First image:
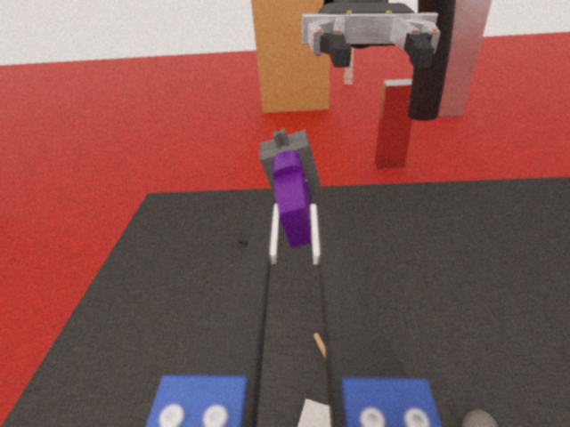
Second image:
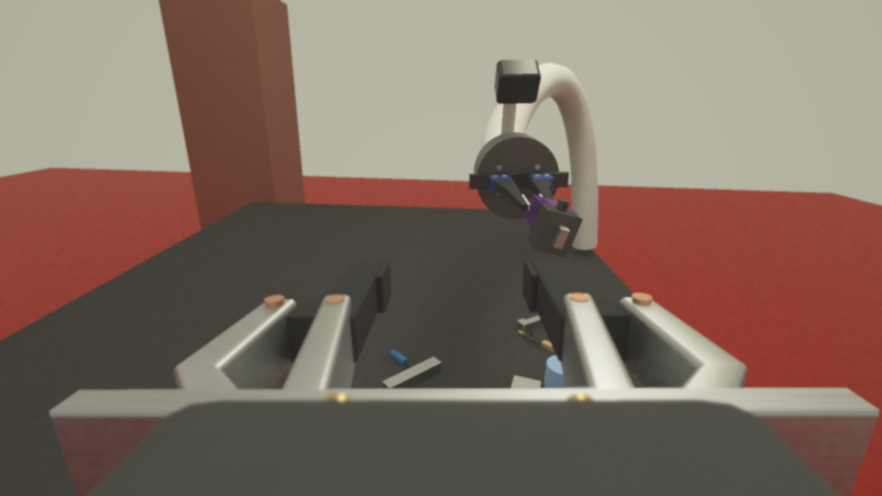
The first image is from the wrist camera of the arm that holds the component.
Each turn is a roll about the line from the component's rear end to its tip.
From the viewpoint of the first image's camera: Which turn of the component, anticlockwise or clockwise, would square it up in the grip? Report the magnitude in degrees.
clockwise, 17 degrees
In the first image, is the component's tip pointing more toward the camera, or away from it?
away
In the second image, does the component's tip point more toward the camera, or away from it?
toward
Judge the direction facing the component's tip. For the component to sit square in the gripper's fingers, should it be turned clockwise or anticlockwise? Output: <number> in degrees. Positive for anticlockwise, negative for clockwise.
17
